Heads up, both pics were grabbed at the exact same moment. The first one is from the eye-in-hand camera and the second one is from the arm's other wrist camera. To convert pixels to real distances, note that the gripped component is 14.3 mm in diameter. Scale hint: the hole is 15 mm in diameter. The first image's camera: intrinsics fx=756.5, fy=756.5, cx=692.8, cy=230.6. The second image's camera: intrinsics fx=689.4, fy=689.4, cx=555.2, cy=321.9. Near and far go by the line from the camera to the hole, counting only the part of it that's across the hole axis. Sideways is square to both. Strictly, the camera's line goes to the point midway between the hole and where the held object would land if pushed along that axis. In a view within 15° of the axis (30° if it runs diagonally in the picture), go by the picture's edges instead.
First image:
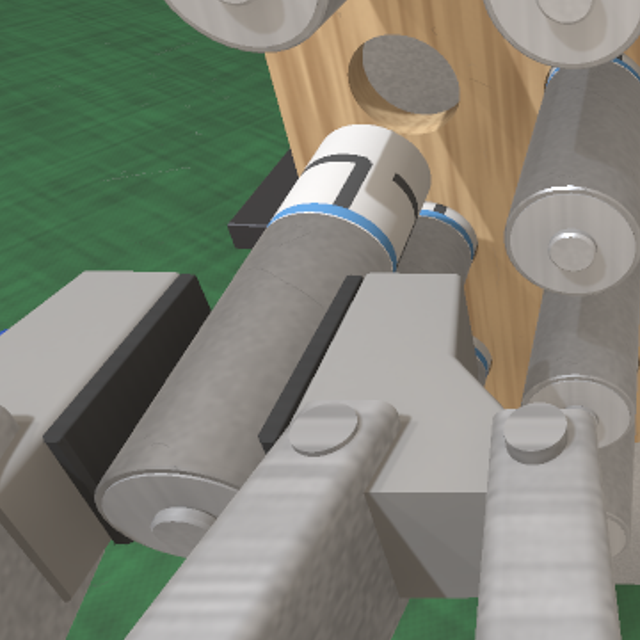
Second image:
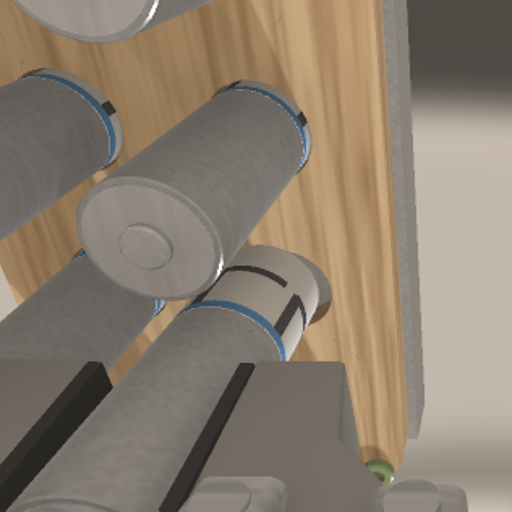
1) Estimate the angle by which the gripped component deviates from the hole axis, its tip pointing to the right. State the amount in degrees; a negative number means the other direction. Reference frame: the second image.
2
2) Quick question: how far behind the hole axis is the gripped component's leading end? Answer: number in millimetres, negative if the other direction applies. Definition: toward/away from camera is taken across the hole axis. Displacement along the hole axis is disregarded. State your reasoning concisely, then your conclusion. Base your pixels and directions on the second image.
The second image: tip at (269, 288), hole at (285, 290)
The first image: tip at (376, 169), hole at (404, 86)
Let g be the gap along the axis, d the offset away from the second image's camera, and s the offset to the right in the second image
s ≈ -2.2 mm
In the second image it looks 0.7 mm out along the axis: 0.59 g + 0.81 d + 0.01 s = 0.7
In the first image it looks 11.3 mm out along the axis: 0.51 g - 0.86 d + 0.05 s = 11.3
Solving: g = 10.7 mm, d = -6.9 mm
So: -6.9
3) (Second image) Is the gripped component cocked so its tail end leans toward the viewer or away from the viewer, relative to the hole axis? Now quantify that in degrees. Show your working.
Tip at (269, 288)
30 mm back along its center line: (183, 414)
If it were straight, that would be at (186, 425)
The difference has a component of 9.1 px toward the viewer
At about 6.45 px/mm, that's 9.1 / 6.45 = 1.4 mm
Its tail end leans asin(1.4 / 30) = 3° that way, so its tip points away from the viewer
So: toward, 3°
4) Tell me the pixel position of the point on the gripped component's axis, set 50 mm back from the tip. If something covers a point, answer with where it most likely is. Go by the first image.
(191, 520)
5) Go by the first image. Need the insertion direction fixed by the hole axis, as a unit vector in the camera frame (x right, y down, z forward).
[-0.03, -0.59, 0.81]
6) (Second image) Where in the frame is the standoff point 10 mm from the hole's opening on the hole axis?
(266, 323)
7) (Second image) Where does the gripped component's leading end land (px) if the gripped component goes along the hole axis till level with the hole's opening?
(290, 253)
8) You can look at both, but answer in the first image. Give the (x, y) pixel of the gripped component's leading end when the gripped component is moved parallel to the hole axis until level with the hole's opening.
(399, 130)
